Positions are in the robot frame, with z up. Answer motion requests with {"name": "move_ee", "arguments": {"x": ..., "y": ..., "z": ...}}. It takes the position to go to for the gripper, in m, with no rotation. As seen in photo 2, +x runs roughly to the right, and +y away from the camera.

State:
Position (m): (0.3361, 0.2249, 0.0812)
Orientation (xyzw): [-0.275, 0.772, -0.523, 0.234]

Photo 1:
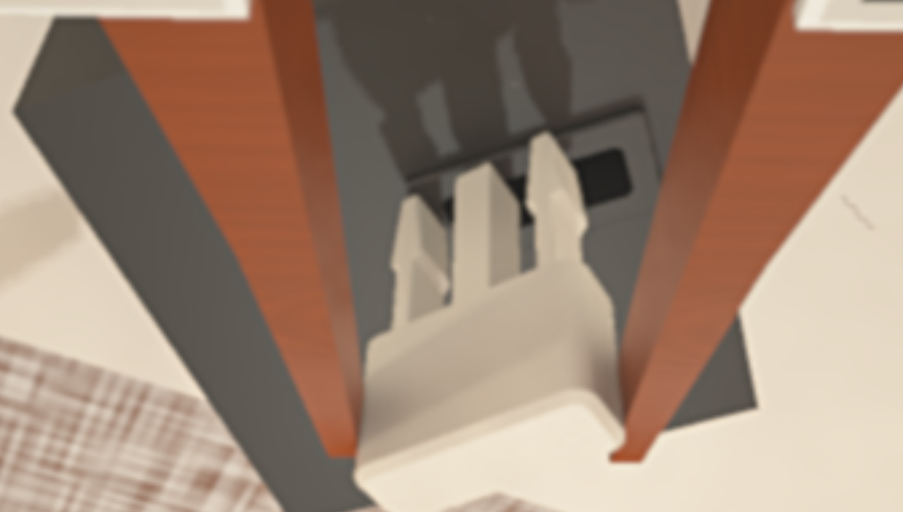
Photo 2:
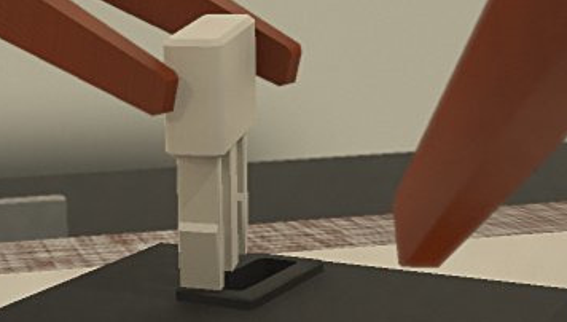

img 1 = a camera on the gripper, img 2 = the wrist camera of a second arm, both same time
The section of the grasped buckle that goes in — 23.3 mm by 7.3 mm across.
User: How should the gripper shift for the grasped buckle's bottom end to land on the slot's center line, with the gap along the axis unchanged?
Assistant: {"name": "move_ee", "arguments": {"x": 0.3428, "y": 0.2274, "z": 0.0812}}
